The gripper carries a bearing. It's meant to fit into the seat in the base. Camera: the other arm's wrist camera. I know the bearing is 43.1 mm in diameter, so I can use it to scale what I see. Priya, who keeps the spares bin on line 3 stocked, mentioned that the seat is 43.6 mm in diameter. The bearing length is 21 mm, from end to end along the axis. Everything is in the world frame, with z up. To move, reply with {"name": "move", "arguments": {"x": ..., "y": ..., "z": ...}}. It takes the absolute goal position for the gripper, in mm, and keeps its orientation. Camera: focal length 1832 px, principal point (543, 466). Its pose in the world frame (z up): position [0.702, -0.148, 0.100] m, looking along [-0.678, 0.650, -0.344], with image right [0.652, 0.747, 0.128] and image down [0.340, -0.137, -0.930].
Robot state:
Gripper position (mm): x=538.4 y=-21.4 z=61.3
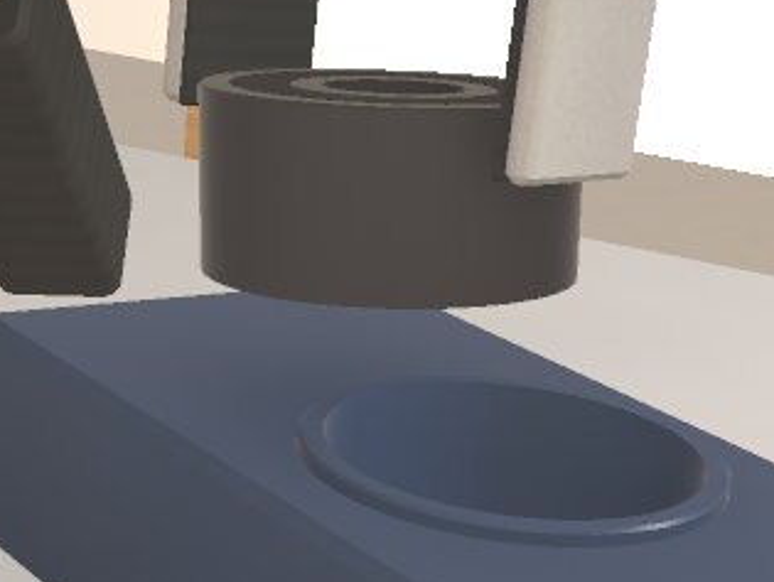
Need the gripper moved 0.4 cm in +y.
{"name": "move", "arguments": {"x": 538.4, "y": -17.4, "z": 61.3}}
